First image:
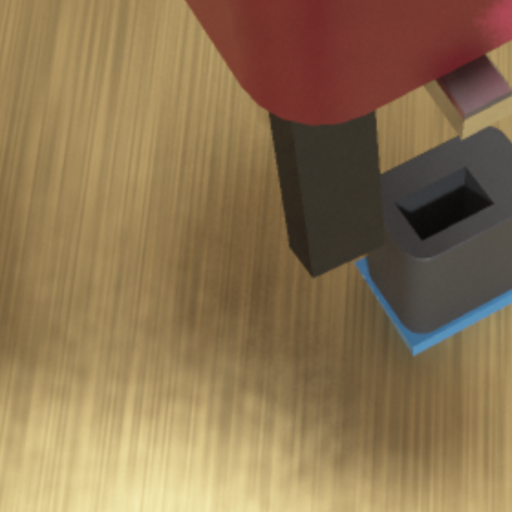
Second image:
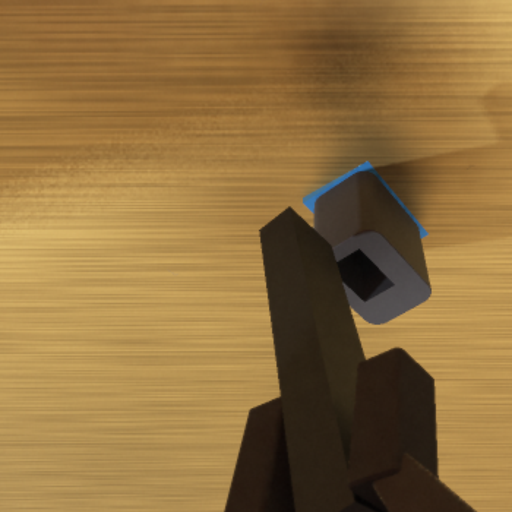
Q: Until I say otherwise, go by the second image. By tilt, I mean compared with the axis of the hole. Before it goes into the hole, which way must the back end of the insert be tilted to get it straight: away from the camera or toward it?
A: The back end must be tilted 3.4° away from the camera.
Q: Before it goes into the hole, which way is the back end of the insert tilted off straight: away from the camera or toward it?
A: The back end is tilted 3.4° toward the camera.
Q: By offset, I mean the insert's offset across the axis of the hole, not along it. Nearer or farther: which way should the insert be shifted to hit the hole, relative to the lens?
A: Farther
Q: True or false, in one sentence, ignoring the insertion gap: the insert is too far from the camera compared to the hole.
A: False, it is not too far from the camera.
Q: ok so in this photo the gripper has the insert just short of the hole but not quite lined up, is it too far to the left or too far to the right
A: too far to the left
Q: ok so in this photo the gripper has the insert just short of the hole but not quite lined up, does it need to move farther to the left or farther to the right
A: farther to the right
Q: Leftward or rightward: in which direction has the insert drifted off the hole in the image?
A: Leftward
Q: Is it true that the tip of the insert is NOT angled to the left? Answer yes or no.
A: no
